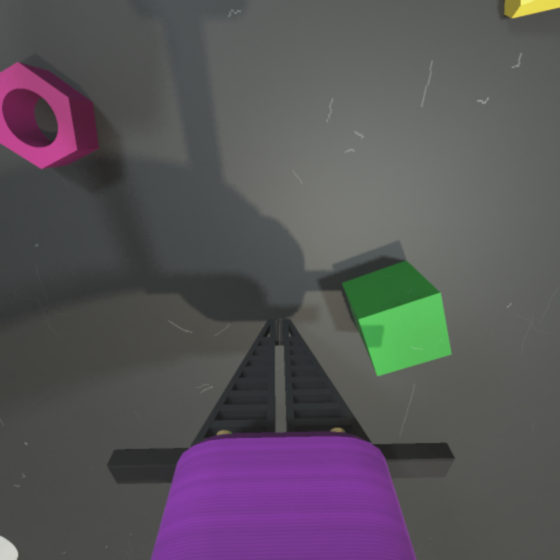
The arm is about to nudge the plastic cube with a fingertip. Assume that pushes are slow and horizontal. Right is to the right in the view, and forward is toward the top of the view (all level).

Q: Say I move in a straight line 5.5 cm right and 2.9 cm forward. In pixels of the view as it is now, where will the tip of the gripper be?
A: (383, 274)

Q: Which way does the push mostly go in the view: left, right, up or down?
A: right

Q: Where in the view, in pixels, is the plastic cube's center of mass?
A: (392, 316)

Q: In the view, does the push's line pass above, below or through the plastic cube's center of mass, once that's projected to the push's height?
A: Above it

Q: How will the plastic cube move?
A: It slides, and turns clockwise by about 60° (seen from above).

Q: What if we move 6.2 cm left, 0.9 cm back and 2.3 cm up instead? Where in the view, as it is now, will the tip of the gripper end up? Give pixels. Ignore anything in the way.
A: (157, 364)
